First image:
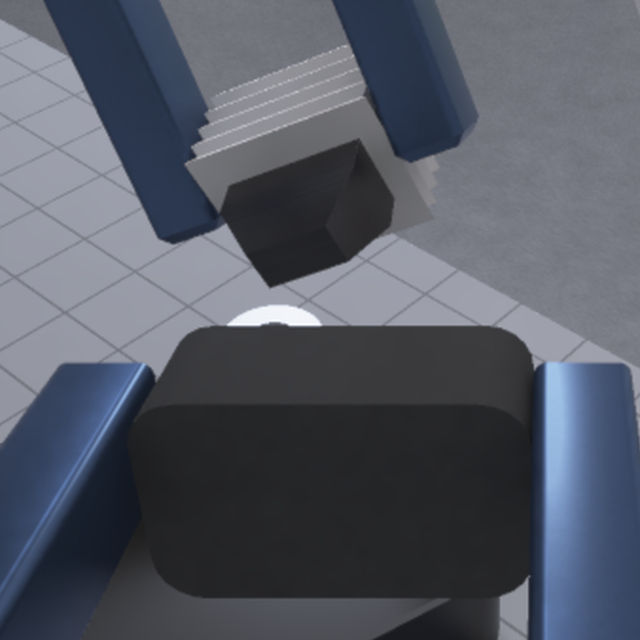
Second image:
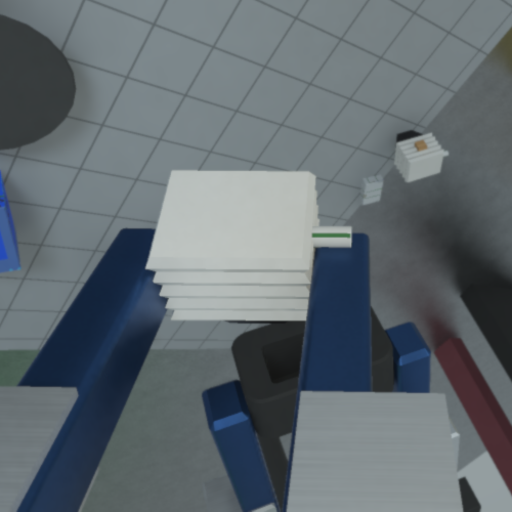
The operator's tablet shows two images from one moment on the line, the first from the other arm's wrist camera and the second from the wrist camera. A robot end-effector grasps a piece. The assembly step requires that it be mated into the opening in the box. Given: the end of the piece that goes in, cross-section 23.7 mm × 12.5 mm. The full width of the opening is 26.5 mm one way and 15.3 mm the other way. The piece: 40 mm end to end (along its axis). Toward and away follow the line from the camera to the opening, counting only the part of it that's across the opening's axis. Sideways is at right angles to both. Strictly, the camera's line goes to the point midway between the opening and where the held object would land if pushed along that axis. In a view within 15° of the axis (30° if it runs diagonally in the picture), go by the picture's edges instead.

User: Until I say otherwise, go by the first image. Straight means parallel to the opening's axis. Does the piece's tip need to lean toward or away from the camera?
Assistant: It needs to lean toward the camera.
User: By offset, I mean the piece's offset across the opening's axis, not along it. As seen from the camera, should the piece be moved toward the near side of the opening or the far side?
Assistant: far
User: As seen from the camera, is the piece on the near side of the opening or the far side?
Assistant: near
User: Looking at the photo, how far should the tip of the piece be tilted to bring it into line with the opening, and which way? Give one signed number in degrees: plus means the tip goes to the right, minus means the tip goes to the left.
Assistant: -6°
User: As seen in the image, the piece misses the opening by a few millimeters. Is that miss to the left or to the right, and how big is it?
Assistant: To the left, 13.6 mm
